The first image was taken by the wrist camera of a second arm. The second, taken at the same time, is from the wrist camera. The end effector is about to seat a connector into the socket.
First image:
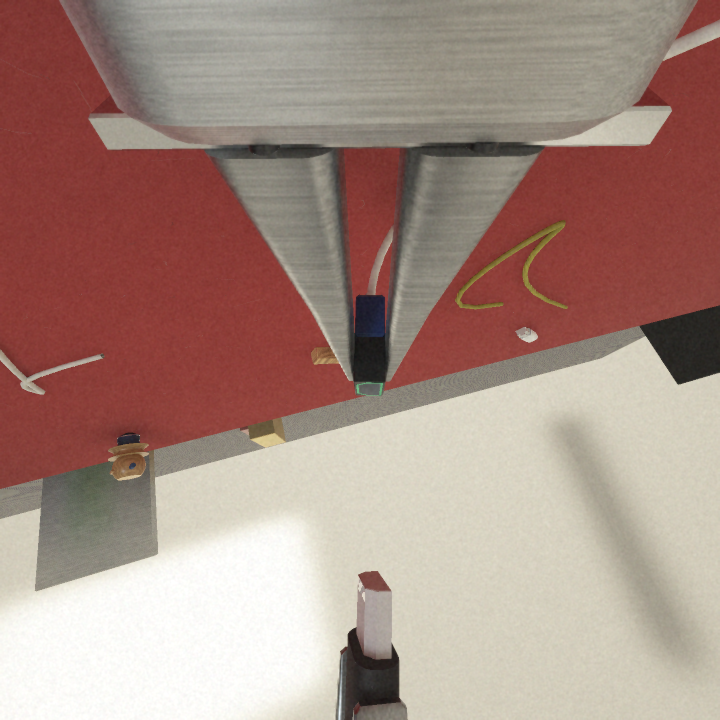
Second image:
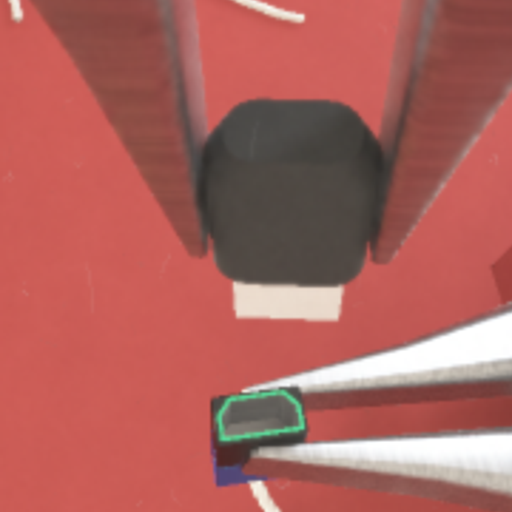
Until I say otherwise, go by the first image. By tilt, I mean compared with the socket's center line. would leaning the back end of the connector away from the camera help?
no
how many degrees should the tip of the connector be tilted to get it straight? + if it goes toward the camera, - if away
-4°
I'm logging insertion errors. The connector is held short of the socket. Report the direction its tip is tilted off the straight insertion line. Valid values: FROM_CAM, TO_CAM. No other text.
TO_CAM
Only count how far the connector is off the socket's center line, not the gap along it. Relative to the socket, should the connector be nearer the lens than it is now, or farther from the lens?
Farther
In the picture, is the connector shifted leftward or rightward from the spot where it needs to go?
It's shifted rightward.
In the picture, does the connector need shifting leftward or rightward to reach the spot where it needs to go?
It needs shifting leftward.
